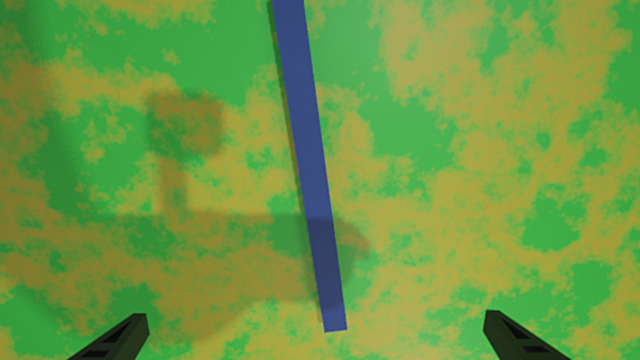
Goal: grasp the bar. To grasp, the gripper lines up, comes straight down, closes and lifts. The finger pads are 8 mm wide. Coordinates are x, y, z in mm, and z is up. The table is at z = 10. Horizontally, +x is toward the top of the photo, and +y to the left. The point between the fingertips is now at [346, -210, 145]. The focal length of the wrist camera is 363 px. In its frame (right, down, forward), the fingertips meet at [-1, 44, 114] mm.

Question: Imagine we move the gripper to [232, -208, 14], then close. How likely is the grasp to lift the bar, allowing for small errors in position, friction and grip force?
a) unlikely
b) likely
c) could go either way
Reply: a
